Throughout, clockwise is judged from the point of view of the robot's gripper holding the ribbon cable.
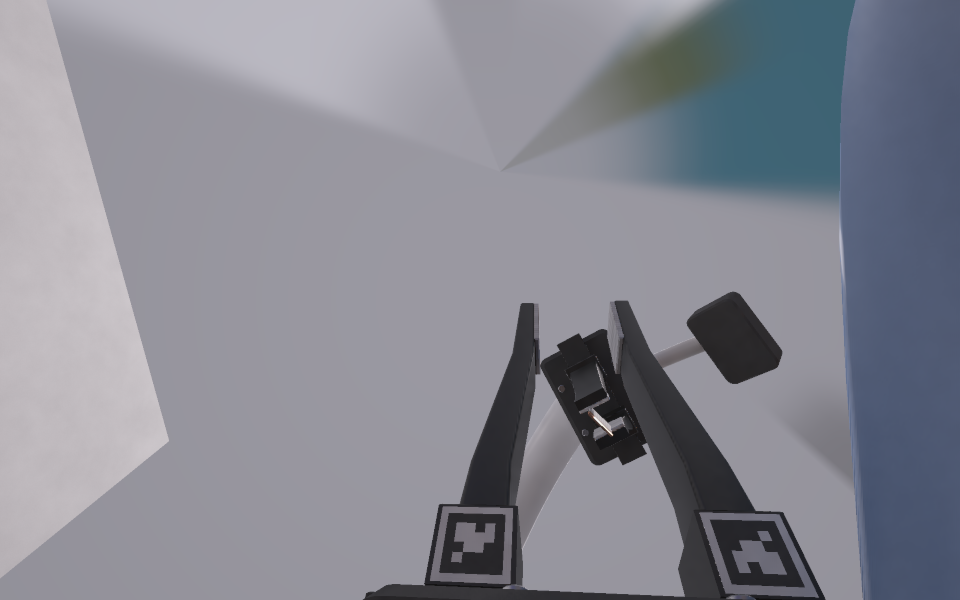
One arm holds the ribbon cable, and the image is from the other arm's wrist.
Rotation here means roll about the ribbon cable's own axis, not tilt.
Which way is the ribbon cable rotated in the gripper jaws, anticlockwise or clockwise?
Clockwise

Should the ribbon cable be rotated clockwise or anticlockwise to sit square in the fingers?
Anticlockwise
